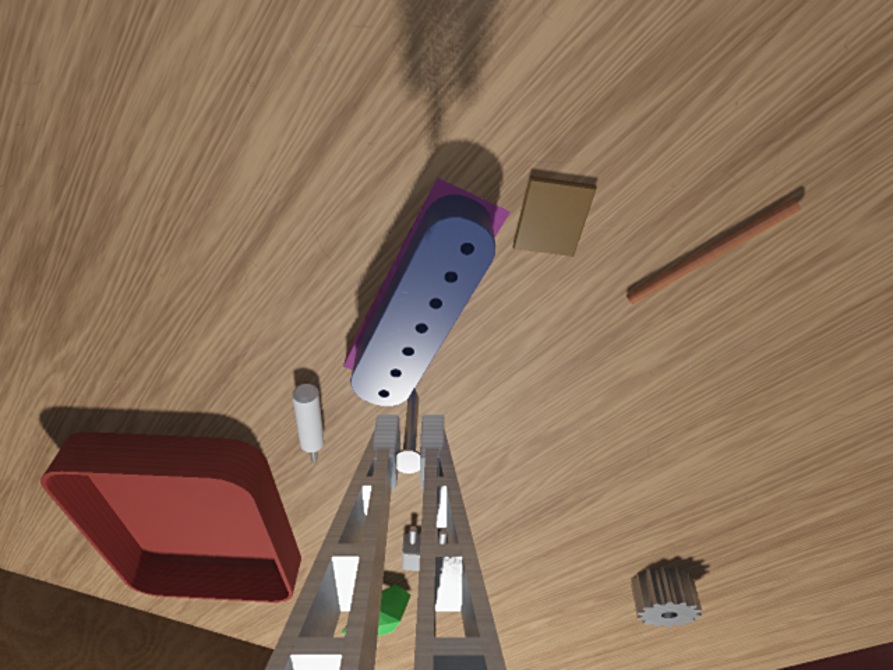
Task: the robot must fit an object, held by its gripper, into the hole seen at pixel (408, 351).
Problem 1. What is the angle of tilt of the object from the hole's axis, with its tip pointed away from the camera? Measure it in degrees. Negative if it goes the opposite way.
+6
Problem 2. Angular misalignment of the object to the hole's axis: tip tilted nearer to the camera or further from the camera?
Further
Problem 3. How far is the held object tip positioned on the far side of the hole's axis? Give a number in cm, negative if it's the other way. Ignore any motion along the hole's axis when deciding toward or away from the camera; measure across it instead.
-1.04
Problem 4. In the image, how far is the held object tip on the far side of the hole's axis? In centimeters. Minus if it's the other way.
-1.04
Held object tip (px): (414, 388)
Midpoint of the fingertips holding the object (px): (411, 430)
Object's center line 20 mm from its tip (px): (411, 427)
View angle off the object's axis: 37°
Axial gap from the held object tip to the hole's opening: 3.22 cm
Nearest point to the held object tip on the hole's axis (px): (403, 409)
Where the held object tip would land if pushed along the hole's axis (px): (418, 331)
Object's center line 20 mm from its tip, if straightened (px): (411, 431)
